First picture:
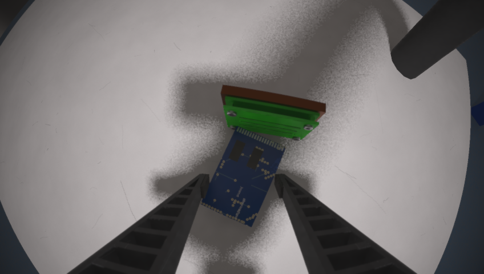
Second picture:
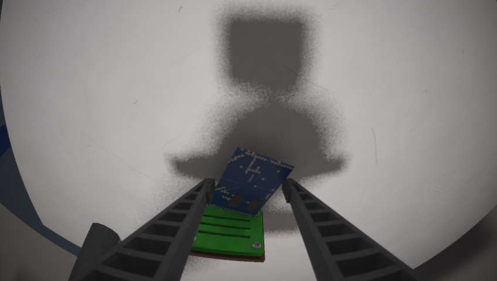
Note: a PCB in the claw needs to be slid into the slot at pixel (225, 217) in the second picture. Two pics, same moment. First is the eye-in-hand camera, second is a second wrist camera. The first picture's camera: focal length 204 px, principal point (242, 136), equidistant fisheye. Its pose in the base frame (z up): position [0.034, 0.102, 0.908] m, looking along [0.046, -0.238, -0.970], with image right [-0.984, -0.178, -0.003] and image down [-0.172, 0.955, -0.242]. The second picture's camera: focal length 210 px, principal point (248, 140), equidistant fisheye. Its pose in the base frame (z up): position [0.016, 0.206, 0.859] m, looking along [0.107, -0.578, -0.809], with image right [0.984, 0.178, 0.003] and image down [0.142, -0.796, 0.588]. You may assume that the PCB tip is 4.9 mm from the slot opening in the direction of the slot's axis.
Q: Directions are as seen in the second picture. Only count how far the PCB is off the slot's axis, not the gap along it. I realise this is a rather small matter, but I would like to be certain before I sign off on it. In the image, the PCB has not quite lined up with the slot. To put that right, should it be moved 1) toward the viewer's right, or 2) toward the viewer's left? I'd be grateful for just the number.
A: 2

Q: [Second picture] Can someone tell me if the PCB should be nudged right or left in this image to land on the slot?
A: It should be nudged left.

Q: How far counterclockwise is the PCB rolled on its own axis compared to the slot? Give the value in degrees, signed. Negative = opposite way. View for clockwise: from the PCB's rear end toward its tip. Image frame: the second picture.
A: 0

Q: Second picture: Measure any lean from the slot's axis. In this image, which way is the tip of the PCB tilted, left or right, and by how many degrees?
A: Left, 14 degrees

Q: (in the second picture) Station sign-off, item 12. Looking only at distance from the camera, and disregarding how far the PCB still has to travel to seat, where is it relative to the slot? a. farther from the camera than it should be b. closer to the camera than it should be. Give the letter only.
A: a

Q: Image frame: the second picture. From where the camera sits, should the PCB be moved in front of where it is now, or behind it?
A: in front

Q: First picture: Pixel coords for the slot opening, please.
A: (267, 129)

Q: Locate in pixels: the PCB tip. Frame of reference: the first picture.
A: (261, 136)

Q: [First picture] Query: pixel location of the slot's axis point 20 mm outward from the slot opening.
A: (263, 156)

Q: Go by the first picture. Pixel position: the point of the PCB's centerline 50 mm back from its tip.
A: (233, 198)

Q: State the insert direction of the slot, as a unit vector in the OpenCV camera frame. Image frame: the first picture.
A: [0.18, -0.95, 0.24]

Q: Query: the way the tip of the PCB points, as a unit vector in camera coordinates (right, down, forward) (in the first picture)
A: [0.41, -0.88, 0.23]

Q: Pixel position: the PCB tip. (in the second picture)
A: (230, 211)

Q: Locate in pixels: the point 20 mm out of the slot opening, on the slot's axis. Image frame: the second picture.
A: (228, 203)

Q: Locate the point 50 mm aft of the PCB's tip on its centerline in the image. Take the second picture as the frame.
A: (257, 172)

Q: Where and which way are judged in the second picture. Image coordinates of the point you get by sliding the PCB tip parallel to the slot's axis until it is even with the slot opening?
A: (229, 214)

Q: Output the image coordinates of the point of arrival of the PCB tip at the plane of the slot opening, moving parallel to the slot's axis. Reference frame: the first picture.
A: (262, 130)

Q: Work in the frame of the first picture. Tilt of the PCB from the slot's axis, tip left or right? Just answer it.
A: Right
